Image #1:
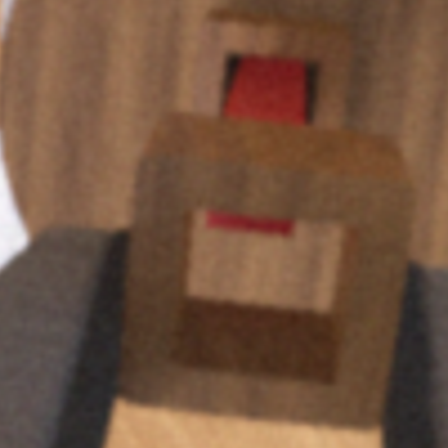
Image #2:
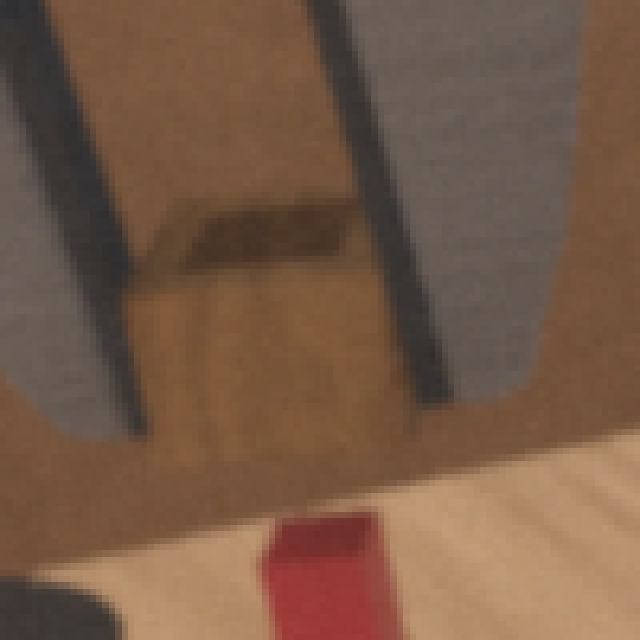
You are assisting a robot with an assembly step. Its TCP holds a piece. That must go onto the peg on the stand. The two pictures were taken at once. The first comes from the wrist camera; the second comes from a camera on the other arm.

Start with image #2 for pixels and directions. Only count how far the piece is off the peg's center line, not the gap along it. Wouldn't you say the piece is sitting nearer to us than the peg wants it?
Yes
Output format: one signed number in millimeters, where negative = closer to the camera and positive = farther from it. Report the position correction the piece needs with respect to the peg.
1
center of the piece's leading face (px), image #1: (267, 236)
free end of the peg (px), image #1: (254, 190)
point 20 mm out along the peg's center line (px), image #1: (241, 266)
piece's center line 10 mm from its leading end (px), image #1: (264, 281)
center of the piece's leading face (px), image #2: (308, 405)
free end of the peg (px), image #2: (318, 536)
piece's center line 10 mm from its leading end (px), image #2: (282, 279)
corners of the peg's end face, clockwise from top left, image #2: (277, 518), (379, 507), (361, 554), (257, 565)
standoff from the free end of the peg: 11 mm
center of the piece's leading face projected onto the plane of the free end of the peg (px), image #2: (338, 537)
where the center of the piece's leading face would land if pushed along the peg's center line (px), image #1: (271, 198)
